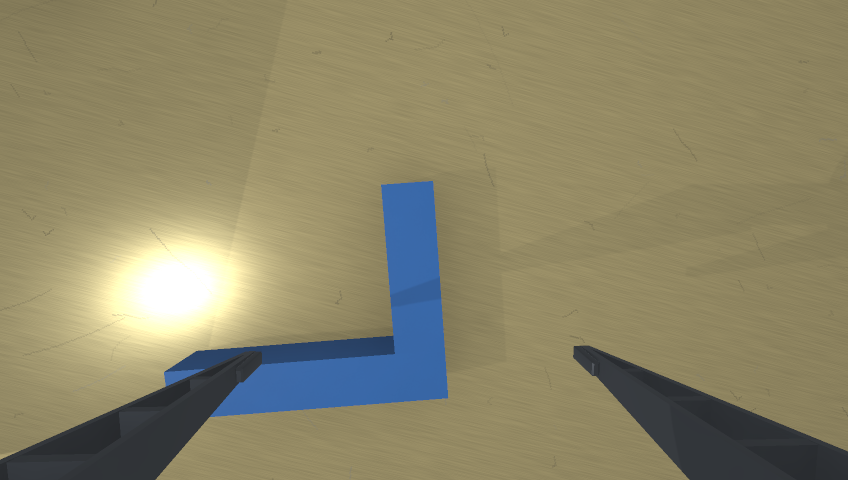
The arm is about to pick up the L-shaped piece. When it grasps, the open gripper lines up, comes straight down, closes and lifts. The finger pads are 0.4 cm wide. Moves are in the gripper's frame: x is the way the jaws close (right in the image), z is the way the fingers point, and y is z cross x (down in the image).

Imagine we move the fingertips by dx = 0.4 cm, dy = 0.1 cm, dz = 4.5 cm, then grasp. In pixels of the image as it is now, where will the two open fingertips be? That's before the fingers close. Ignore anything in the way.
[310, 320] and [540, 317]

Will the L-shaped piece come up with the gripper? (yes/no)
yes

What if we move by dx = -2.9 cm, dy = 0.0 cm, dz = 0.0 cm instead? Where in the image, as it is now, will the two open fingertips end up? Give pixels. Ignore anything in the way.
[177, 358] and [489, 353]
